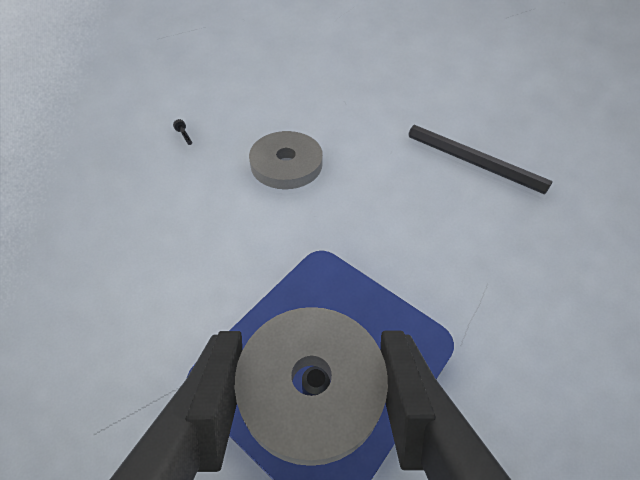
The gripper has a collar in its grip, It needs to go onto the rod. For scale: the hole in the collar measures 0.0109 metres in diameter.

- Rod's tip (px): (316, 378)
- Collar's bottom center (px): (311, 384)
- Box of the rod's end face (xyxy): [306, 369, 325, 387]
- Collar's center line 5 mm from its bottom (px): (311, 378)
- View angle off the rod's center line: 19 degrees
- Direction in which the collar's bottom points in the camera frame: [-0.02, 0.61, 0.79]
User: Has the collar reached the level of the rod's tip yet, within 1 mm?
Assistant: No
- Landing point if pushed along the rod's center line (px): (311, 400)
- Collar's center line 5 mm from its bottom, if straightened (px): (311, 378)
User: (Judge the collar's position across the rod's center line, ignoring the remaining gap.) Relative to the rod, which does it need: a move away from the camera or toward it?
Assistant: away
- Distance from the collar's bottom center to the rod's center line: 0.71 cm
